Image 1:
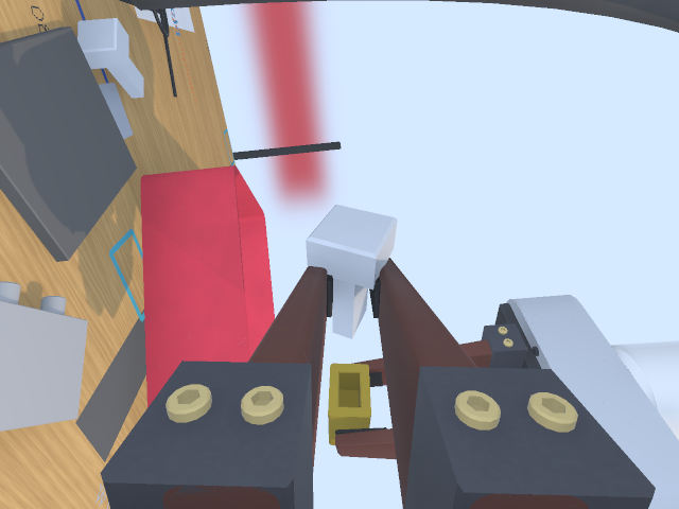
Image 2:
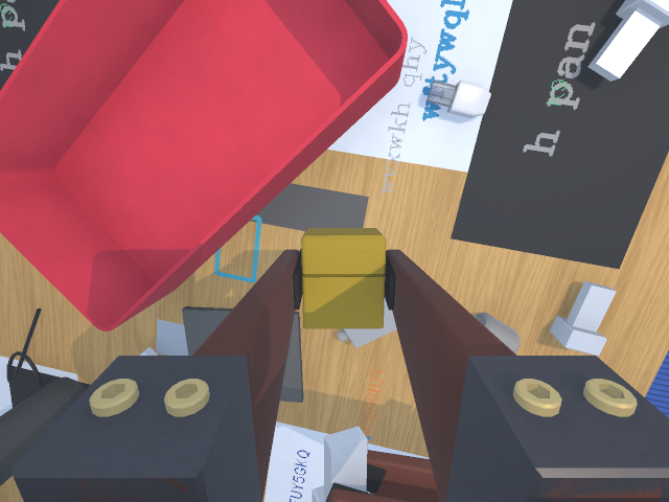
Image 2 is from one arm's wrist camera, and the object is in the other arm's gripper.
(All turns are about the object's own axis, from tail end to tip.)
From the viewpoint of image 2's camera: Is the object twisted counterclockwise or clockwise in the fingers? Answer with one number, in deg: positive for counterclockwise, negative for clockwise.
22
